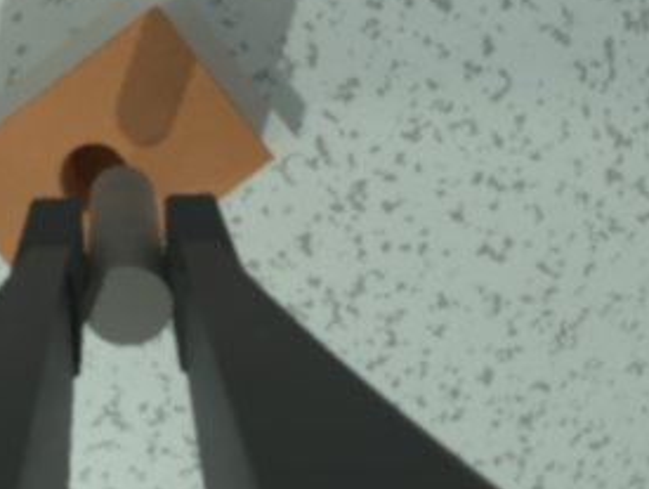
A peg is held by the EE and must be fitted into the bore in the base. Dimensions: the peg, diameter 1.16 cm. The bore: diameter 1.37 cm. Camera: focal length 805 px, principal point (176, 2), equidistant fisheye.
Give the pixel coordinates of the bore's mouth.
(94, 177)

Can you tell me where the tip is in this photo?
(122, 196)

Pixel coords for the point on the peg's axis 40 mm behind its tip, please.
(126, 290)

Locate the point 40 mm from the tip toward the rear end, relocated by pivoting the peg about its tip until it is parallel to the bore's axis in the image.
(106, 258)

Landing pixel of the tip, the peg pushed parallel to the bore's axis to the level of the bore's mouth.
(126, 184)

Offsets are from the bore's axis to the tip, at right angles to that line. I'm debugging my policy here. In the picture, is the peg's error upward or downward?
Downward

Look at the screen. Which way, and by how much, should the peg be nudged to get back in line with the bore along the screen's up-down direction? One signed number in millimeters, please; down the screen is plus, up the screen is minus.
-1.2 mm

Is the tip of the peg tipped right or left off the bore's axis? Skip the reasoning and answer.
left

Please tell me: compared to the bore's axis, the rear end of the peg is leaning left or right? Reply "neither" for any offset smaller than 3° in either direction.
right

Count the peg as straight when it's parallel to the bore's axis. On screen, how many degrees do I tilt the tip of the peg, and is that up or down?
7°, down

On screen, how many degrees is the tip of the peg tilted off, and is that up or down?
7°, up
